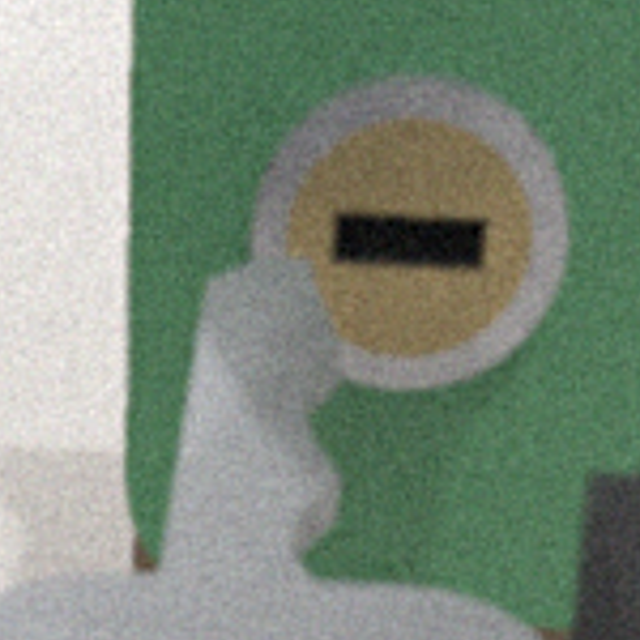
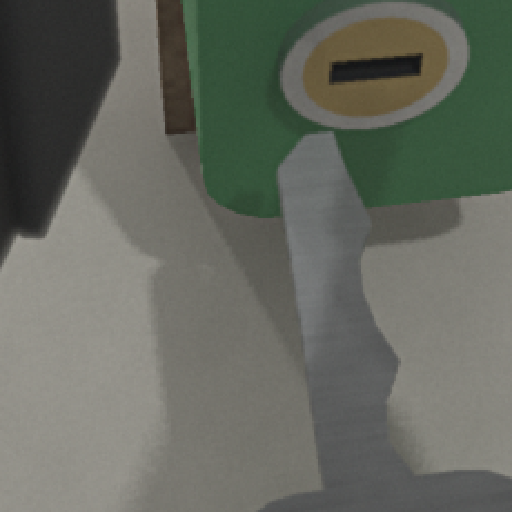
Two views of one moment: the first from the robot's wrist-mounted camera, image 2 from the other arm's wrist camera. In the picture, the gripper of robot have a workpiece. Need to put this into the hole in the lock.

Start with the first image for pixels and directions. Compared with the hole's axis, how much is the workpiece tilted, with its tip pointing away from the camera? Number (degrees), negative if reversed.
-9
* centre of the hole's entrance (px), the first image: (408, 241)
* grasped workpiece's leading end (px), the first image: (286, 278)
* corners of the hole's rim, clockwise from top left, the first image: (333, 210), (488, 217), (483, 271), (330, 264)
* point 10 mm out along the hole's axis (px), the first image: (410, 298)
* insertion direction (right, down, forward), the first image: [0.09, -0.50, 0.86]
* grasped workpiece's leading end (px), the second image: (318, 139)
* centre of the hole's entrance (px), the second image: (375, 68)
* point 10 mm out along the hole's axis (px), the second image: (396, 152)
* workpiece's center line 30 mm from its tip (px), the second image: (375, 479)
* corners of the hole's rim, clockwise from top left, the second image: (330, 61), (422, 53), (420, 75), (329, 84)
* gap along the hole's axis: 8 mm
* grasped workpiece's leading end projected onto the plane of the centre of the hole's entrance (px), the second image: (305, 75)
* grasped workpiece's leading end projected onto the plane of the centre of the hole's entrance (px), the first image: (292, 235)
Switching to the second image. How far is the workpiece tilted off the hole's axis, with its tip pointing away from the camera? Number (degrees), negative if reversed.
-9
